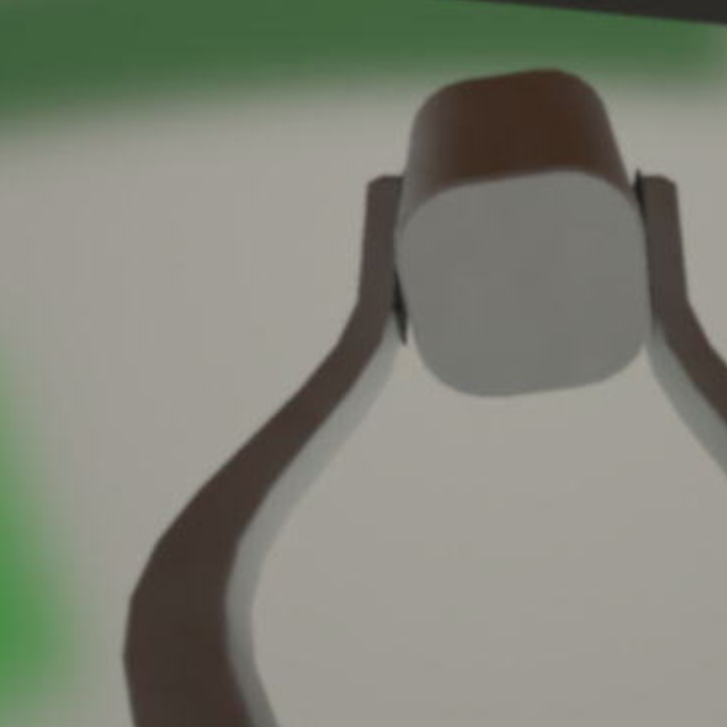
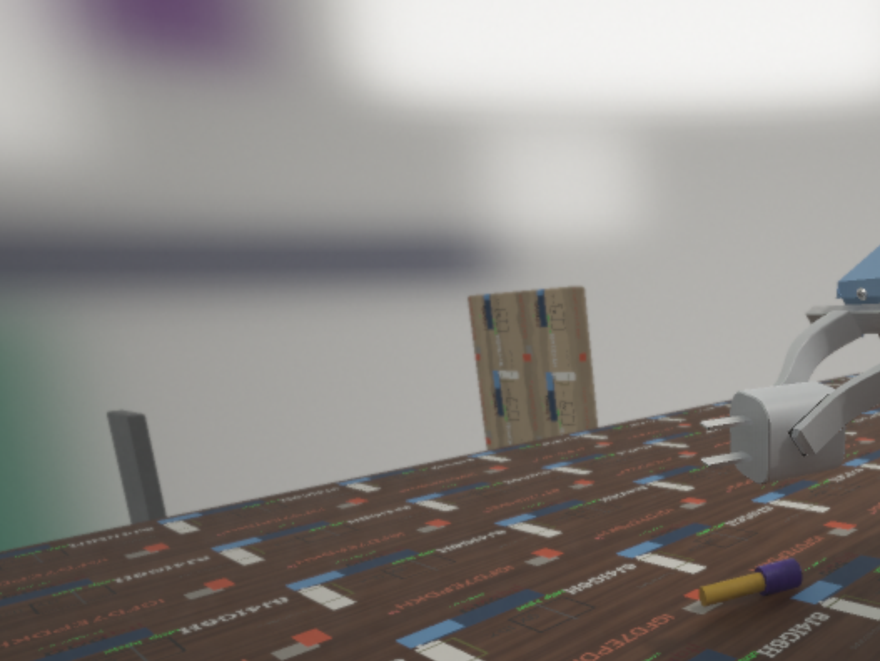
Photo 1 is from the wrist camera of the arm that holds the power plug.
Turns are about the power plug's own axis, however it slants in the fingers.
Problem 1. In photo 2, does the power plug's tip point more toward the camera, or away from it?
Toward
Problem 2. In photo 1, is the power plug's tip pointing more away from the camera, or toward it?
Away
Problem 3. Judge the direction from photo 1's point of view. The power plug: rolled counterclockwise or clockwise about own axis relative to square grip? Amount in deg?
Counterclockwise, 8 deg
